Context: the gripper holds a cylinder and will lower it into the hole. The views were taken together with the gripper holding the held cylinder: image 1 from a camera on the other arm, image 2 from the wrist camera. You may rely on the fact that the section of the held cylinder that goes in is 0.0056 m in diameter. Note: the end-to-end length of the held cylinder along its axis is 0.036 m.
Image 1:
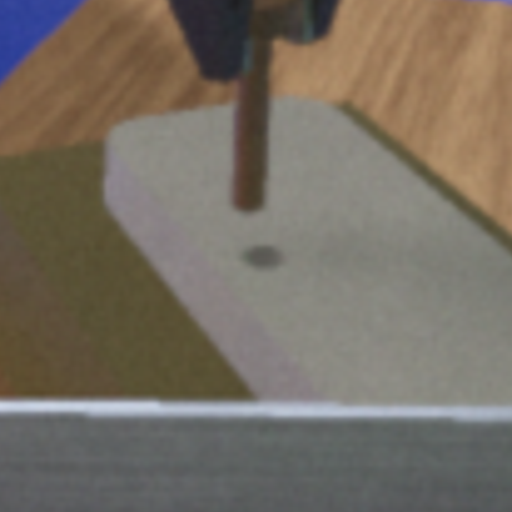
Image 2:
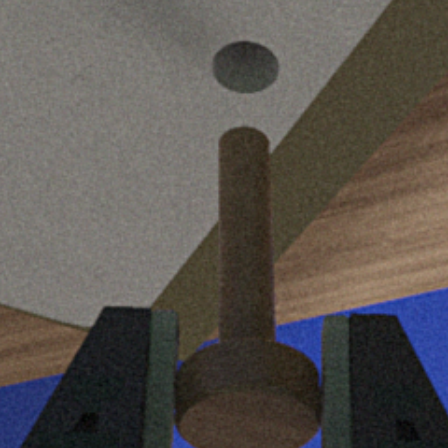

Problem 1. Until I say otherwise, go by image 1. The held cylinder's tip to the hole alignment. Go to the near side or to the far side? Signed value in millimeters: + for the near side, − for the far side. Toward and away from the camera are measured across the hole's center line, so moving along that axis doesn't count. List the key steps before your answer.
Image 1: tip at (248, 205), hole at (264, 257)
Image 2: tip at (243, 142), hole at (245, 67)
Let g be the gap along the axis, d the offset away from image 1's camera, and s the offset to the right in image 1
s ≈ -3.0 mm
In image 1 it looks 7.6 mm out along the axis: 0.88 g + 0.47 d = 7.6
In image 2 it looks 0.1 mm across the axis (right is positive): -0.8 d - 0.61 s = 0.1
Solving: g = 7.5 mm, d = 2.2 mm
Answer: +2.2
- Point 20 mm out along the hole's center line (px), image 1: (270, 137)
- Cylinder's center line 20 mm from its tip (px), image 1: (253, 87)
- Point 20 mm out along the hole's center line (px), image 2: (240, 208)
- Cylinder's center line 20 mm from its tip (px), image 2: (246, 289)
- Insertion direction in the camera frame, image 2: [0.01, -0.85, 0.53]
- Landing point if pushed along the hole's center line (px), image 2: (245, 93)
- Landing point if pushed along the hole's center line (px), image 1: (246, 250)
